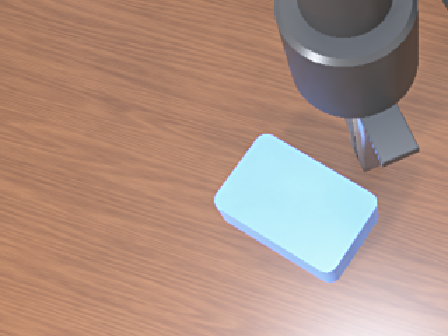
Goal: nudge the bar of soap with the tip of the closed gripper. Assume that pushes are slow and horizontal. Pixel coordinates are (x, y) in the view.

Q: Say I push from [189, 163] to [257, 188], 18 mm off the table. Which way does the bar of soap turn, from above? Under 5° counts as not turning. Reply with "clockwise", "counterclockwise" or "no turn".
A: no turn
